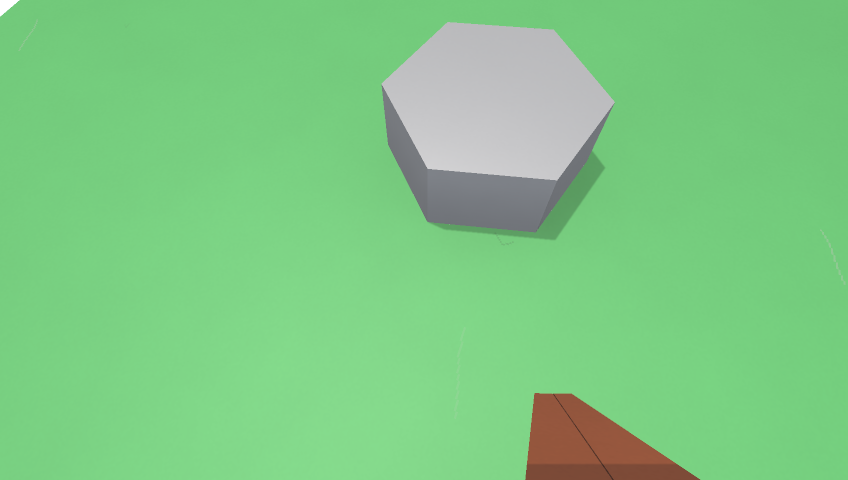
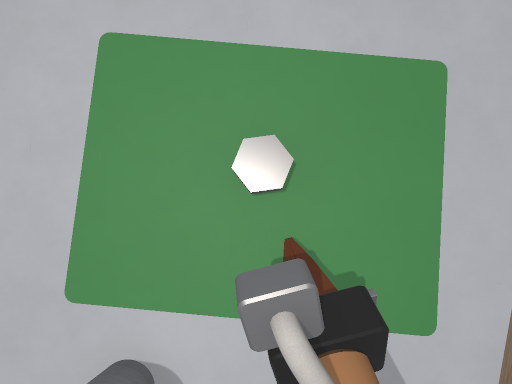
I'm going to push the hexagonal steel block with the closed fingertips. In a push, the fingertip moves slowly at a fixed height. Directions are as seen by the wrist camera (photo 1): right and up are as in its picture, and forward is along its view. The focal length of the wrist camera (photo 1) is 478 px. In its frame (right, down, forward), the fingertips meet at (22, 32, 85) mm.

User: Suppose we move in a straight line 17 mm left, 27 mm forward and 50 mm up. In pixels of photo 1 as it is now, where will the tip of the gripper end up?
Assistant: (446, 162)

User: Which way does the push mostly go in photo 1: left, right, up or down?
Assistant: up

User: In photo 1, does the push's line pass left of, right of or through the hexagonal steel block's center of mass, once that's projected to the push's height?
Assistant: Left of it

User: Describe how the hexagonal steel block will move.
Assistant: It slides, and turns clockwise by about 15° (seen from above).

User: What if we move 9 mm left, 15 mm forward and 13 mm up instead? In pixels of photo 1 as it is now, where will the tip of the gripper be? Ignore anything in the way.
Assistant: (490, 330)
